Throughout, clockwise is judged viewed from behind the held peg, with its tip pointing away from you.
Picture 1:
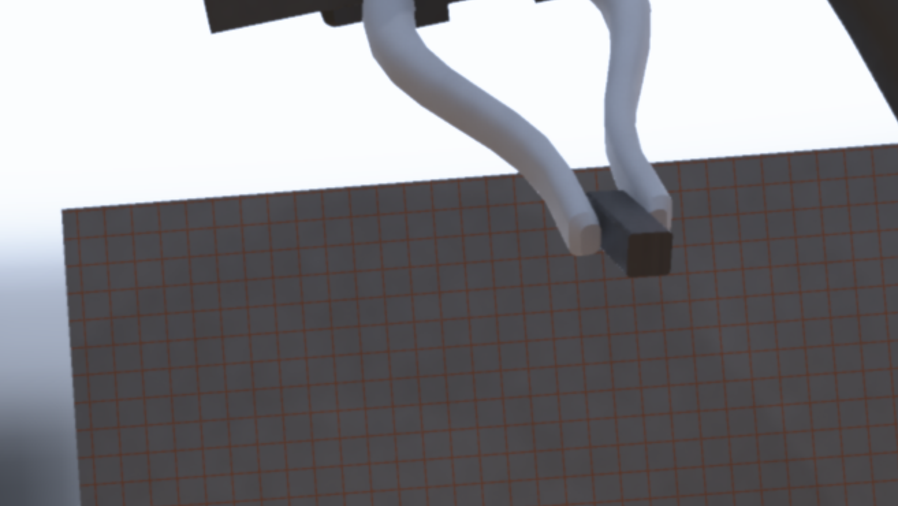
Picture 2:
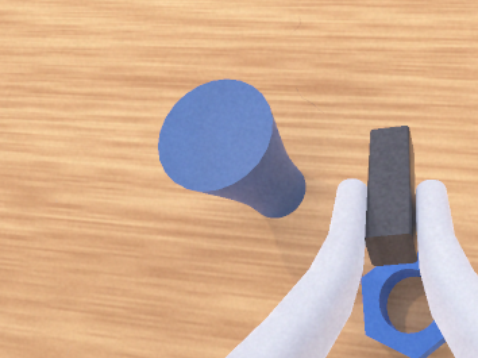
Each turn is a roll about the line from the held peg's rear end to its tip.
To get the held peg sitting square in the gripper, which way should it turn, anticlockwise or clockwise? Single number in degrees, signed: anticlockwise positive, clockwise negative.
-10
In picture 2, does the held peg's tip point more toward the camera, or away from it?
Away
